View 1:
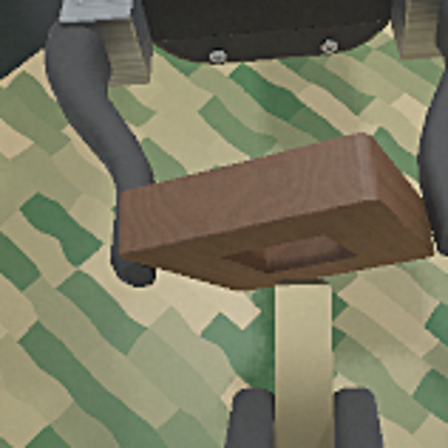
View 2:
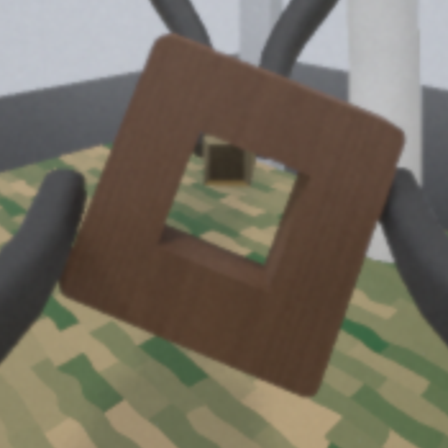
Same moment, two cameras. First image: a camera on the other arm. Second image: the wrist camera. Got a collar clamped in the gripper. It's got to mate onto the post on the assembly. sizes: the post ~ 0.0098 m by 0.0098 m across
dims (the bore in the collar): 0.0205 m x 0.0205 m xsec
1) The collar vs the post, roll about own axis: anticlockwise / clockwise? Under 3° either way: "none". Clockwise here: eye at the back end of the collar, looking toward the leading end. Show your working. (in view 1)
Across its leading end, its midline runs from [186, 277] to [413, 232]
Matched to the post, that would run from [169, 269] to [414, 244]
So it's rolled about 22° clockwise
Final answer: clockwise

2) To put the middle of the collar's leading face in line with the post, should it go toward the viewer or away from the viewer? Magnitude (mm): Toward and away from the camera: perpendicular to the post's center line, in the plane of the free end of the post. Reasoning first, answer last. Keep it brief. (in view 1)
View 1: leading end at [293, 256], post at [303, 283]
View 2: leading end at [233, 191], post at [226, 162]
Let g be the gap along the axis, d the offset away from view 1's camera, and s the offset to the right in view 1
s ≈ -1.9 mm
In view 1 it looks 5.1 mm out along the axis: 0.98 g - 0.19 d = 5.1
In view 2 it looks 4.2 mm out along the axis: 0.25 g + 0.89 d + 0.39 s = 4.2
Solving: g = 6.0 mm, d = 3.9 mm
Final answer: toward, 3.9 mm

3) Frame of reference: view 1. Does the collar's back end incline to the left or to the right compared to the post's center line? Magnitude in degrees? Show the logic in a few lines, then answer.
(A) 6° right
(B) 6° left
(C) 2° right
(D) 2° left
Leading end at [293, 256]
10 mm back along its center line: [288, 207]
If it were straight, that would be at [293, 207]
The difference has a component of 4.8 px to the left
At about 5.04 px/mm, that's 4.8 / 5.04 = 1.0 mm
Its back end leans asin(1.0 / 10) = 6° that way, so its leading end points to the right
Final answer: B

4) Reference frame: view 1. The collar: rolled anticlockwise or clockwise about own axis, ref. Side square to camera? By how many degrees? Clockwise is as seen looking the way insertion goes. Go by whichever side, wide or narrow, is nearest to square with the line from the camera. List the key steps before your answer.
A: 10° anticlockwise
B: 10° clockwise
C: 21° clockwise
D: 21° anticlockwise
Across its leading end, its midline runs from [186, 277] to [413, 232]
Square to the camera, that would run from [169, 269] to [414, 243]
So it's rolled about 21° clockwise
Final answer: C

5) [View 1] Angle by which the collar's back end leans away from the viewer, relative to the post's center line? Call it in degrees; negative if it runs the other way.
0

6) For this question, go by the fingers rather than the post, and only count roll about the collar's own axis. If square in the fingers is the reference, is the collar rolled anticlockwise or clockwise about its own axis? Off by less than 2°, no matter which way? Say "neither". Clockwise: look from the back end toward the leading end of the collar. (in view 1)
clockwise
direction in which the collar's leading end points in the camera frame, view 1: [0.11, 0.93, -0.36]
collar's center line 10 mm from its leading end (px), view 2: [233, 208]
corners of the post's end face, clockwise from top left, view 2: [208, 144], [243, 144], [244, 181], [208, 181]
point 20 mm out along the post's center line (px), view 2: [214, 191]
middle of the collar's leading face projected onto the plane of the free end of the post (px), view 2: [235, 182]
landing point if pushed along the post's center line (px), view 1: [293, 287]

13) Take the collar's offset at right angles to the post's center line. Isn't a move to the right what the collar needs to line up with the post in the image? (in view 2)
No

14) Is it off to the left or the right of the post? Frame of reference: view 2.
right

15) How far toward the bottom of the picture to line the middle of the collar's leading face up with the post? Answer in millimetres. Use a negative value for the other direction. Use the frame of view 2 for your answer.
-3.8
